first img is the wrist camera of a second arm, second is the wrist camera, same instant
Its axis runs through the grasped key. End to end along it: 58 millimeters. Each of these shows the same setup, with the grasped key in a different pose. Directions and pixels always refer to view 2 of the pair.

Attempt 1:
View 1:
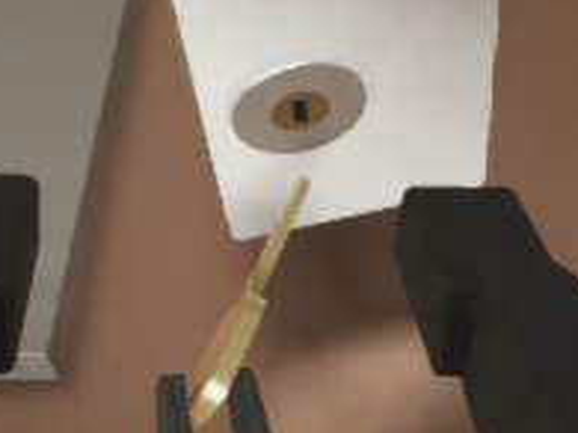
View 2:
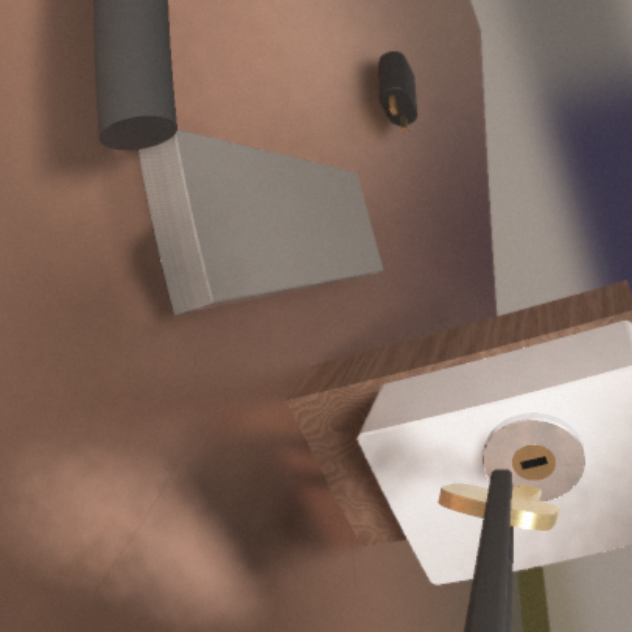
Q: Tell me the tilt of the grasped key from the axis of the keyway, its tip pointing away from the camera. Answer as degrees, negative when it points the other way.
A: +32
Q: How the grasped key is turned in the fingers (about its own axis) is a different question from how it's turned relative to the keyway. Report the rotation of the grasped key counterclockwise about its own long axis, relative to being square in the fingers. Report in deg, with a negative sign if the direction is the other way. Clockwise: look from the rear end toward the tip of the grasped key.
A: -8
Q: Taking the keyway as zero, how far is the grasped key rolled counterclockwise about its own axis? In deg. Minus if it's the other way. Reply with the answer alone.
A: -27
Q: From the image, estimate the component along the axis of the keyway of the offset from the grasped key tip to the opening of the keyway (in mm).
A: 18

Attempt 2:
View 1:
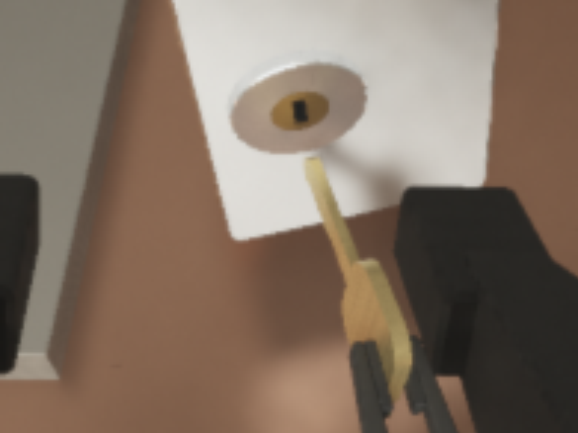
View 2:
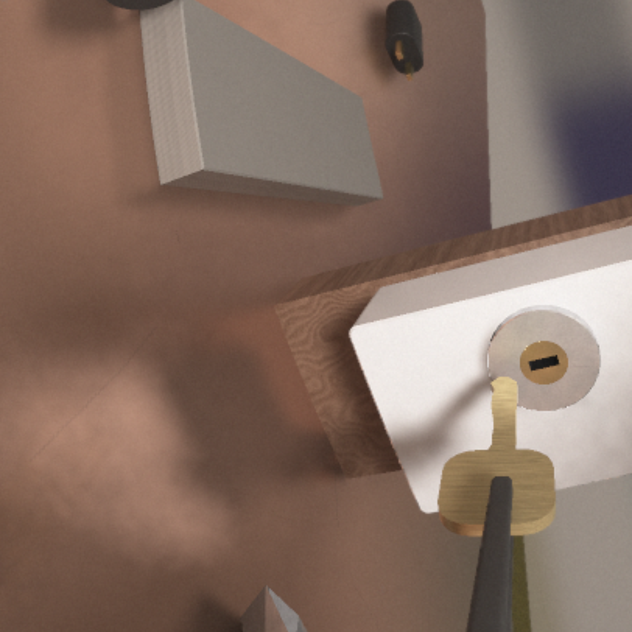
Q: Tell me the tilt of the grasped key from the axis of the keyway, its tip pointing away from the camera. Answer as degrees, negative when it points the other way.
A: -5
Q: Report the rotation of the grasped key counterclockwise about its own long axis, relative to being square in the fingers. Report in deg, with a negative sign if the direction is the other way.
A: +2
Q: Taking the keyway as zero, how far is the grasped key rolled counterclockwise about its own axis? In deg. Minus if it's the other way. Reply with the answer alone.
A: -13
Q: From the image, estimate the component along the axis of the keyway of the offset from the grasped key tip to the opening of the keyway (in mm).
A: 5

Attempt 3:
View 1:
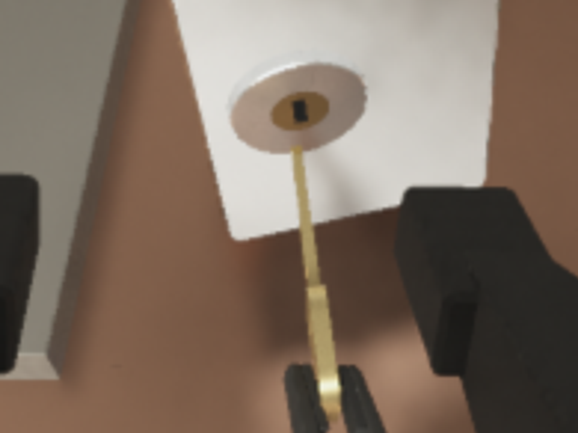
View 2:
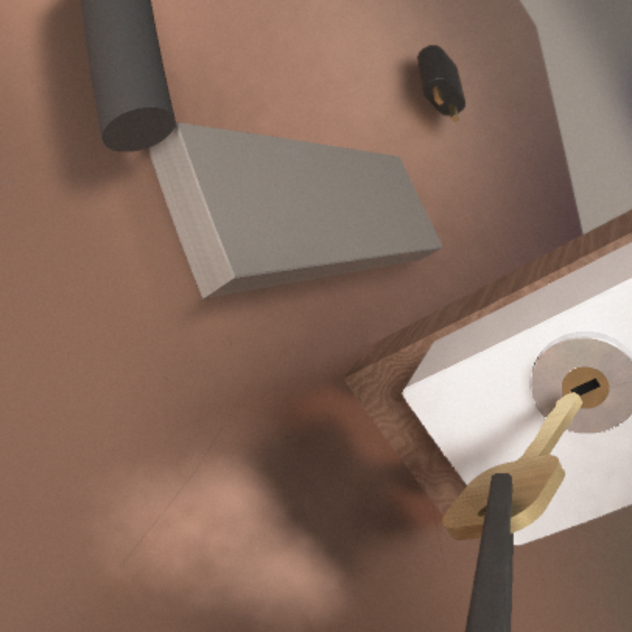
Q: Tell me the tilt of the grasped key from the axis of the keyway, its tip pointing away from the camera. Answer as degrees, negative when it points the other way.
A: -3
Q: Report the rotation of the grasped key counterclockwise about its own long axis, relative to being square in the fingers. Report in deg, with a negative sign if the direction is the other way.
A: +27
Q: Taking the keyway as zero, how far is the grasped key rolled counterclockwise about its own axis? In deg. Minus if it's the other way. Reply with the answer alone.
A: -3
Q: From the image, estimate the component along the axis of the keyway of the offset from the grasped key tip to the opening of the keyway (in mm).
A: 8

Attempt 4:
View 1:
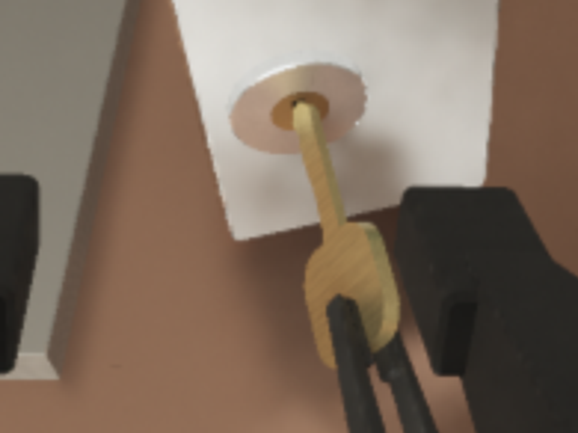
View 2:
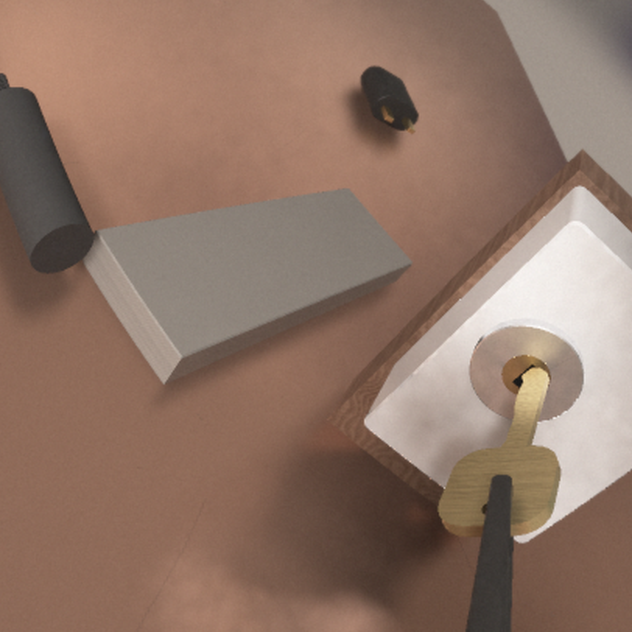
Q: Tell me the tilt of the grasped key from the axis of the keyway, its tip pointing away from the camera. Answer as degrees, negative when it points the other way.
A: -5
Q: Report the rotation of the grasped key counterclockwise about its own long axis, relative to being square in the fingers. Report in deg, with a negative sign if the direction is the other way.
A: +12
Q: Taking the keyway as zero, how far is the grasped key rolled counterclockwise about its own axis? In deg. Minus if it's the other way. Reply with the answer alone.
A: -33
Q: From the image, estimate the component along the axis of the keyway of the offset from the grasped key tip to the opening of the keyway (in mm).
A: 2

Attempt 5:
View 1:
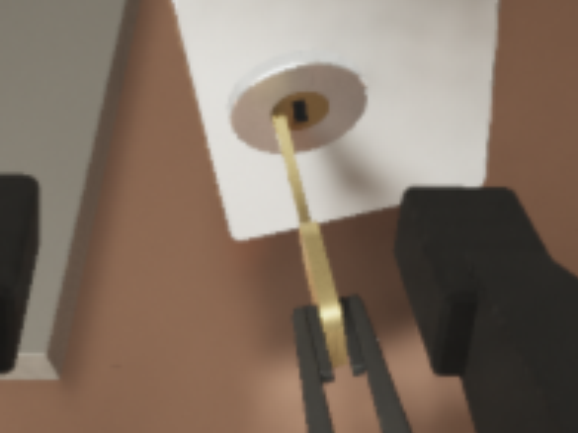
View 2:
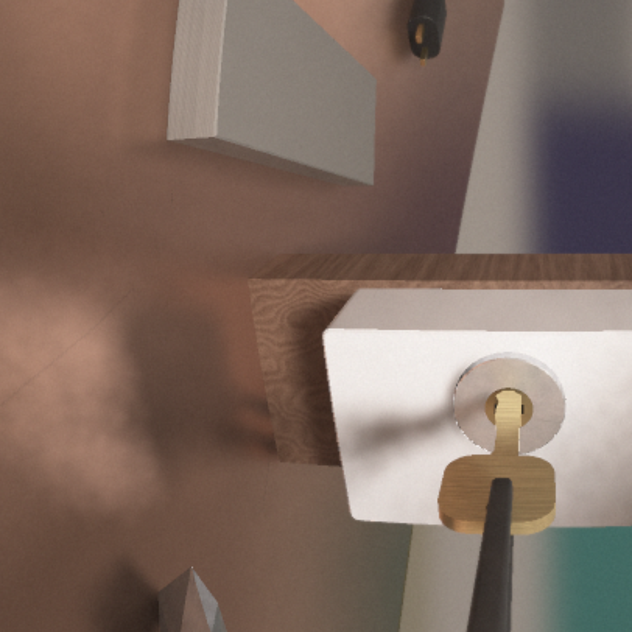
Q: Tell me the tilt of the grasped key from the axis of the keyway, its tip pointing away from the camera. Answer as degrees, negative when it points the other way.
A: 0
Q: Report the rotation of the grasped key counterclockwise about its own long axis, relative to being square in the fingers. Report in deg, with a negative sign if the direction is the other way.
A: 0
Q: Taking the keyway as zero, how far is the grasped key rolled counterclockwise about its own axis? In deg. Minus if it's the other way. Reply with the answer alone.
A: 0
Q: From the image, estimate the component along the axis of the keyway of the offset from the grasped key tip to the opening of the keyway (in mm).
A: 1

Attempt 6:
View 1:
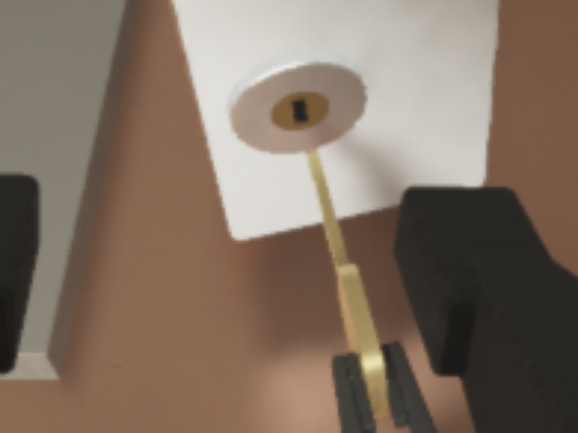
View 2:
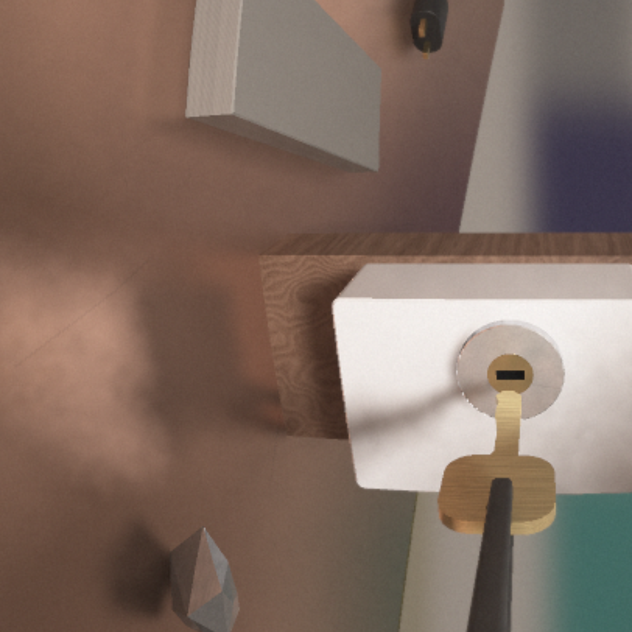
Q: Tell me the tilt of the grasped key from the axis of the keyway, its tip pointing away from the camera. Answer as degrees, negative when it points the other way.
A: 0
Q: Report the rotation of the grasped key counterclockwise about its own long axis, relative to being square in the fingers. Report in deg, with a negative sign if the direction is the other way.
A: 0
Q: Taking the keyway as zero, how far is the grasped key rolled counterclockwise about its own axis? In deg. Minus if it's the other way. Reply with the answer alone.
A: 0
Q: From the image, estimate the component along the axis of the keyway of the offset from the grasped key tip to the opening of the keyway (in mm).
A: 12
